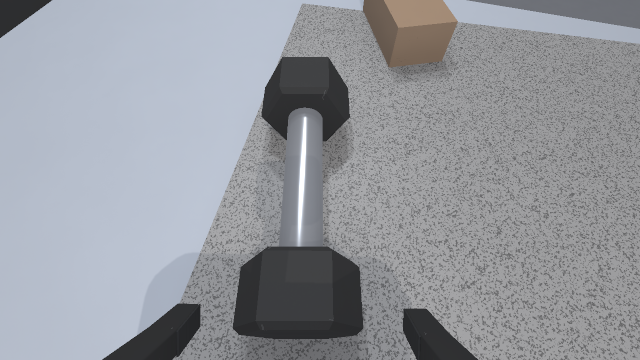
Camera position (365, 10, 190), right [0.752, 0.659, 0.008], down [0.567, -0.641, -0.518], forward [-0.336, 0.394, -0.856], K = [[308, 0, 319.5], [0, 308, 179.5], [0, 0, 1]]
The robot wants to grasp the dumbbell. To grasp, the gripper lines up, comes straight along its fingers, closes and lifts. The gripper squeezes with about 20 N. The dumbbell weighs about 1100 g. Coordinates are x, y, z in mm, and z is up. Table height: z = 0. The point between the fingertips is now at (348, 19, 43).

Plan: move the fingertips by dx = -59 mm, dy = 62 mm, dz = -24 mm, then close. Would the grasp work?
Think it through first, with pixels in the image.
Open fingertips: (232, 177) and (369, 180)
Their height above the table: 19 mm
Way in: clear.
The fingers overlap it by 28 mm from their tips.
Width at the pads: 23 mm
Once gripped, the pads press on it head-on.
Weight: about 1100 g
Center of mass: (303, 181)
The pads can hold that.
Answer: Yes.

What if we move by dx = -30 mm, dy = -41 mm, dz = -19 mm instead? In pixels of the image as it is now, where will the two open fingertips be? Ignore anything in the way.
(103, 345) and (292, 349)

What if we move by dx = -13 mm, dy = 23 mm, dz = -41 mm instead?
(241, 278) and (390, 281)

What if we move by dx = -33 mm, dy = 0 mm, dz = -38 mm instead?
(186, 284) and (339, 287)

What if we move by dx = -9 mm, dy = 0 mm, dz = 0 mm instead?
(189, 301) and (387, 305)

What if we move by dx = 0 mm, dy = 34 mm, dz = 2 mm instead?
(257, 256) and (443, 260)
